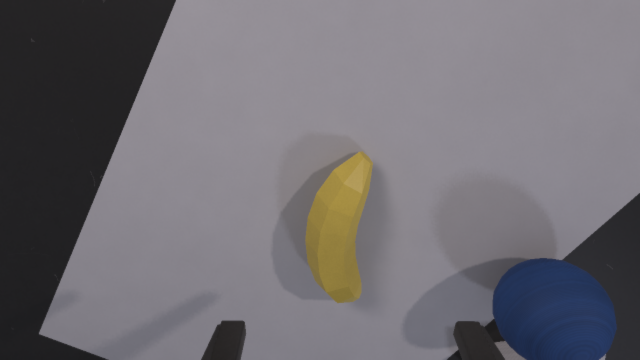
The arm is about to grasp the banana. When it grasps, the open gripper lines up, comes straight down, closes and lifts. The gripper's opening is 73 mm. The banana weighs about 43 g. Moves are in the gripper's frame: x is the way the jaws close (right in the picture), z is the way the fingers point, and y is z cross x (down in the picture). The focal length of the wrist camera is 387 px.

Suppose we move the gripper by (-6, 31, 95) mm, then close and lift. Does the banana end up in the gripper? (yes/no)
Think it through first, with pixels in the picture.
Open fingertips: (268, 238) and (389, 238)
Their height above the table: 7 mm
Way in: clear.
The fingers overlap it by 18 mm from their tips.
Width at the pads: 29 mm
Once gripped, the pads press on it head-on.
Weight: about 43 g
Center of mass: (337, 239), 4 mm horizontally from the middle of where it's gripped
The pads can hold that.
Answer: yes

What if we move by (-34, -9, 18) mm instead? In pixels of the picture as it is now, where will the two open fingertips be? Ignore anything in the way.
(161, 272) and (352, 273)

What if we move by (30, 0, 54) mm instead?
(329, 236) and (483, 237)

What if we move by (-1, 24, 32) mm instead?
(261, 308) and (422, 309)

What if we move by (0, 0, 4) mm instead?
(247, 318) and (450, 319)
